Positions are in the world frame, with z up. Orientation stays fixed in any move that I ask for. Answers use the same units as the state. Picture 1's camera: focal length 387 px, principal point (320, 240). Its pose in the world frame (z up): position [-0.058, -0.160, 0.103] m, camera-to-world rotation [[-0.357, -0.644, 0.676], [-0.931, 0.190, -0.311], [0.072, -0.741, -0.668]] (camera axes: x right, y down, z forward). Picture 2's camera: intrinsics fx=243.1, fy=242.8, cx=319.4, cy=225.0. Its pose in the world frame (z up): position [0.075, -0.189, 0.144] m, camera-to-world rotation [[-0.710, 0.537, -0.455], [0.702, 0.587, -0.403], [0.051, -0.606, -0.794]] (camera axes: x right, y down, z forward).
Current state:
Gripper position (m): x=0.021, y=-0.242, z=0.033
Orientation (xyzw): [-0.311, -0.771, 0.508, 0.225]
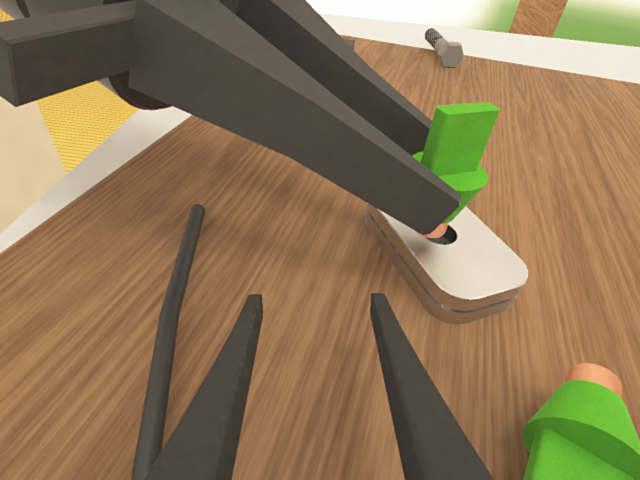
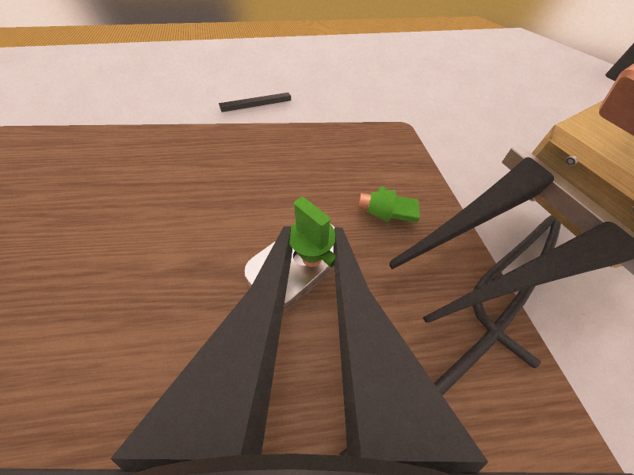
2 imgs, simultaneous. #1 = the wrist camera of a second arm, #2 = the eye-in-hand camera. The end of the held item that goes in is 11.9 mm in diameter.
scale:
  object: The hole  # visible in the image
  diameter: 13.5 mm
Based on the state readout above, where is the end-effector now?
x=0.021, y=-0.242, z=0.033
